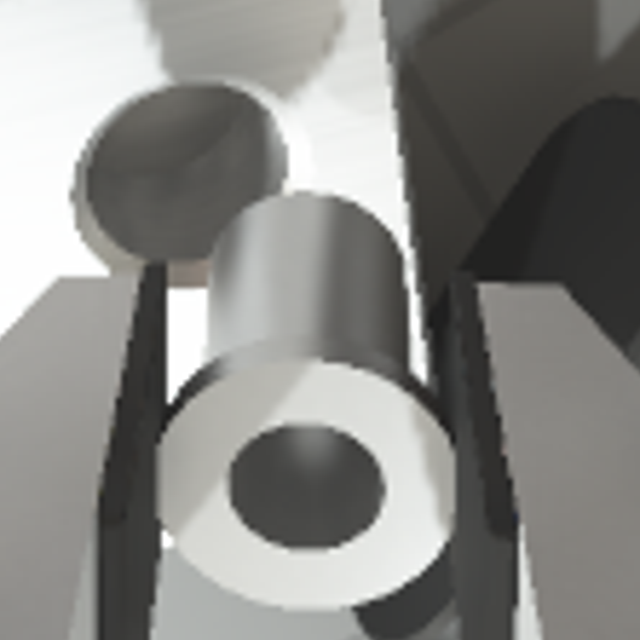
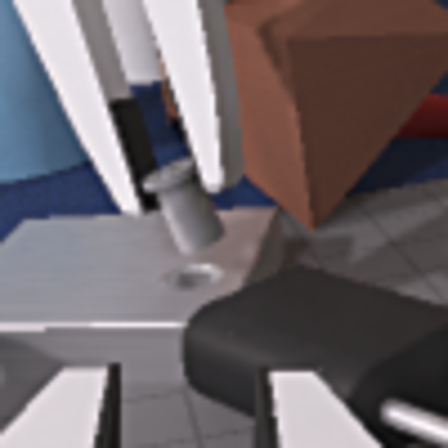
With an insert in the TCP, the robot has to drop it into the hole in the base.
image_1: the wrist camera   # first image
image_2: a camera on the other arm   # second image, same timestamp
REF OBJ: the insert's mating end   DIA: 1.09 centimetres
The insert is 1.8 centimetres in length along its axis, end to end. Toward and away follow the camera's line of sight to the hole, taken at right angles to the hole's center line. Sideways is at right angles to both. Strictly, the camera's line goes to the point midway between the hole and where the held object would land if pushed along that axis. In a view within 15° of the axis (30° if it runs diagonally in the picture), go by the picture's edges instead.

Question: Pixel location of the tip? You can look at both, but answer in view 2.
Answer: (203, 242)
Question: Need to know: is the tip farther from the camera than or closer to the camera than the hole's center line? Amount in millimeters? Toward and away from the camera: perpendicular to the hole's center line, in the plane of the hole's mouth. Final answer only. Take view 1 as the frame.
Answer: farther, 2.8 mm
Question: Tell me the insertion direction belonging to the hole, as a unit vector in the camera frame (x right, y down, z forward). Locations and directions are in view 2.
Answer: [0.15, 0.96, 0.23]
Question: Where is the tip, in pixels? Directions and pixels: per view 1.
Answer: (307, 276)
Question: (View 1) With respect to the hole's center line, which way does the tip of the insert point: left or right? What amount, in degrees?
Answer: right, 15 deg
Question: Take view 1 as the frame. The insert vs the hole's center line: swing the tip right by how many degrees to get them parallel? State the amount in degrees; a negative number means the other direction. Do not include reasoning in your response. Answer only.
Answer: -15
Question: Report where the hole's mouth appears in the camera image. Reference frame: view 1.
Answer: (192, 184)
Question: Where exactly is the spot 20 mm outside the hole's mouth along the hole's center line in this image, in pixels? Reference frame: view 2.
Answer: (180, 192)
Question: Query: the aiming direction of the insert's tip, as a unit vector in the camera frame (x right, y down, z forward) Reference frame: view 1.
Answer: [0.08, -0.38, 0.92]
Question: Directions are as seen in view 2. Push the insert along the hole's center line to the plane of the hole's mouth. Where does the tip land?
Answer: (207, 279)
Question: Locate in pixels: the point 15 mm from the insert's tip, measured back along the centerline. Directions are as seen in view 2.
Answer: (177, 180)
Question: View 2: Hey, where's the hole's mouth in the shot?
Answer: (191, 276)
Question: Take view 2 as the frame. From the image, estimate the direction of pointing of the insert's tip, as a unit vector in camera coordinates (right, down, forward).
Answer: [0.39, 0.92, 0.10]
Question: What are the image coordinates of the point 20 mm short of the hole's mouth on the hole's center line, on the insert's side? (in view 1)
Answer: (282, 391)
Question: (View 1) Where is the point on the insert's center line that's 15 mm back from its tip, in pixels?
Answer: (306, 450)
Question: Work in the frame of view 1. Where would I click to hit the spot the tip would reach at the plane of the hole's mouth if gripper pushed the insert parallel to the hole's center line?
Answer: (267, 194)
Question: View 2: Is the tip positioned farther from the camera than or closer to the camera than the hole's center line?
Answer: closer
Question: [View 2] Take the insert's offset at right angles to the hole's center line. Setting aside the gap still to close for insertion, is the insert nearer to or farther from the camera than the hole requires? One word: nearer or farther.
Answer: nearer
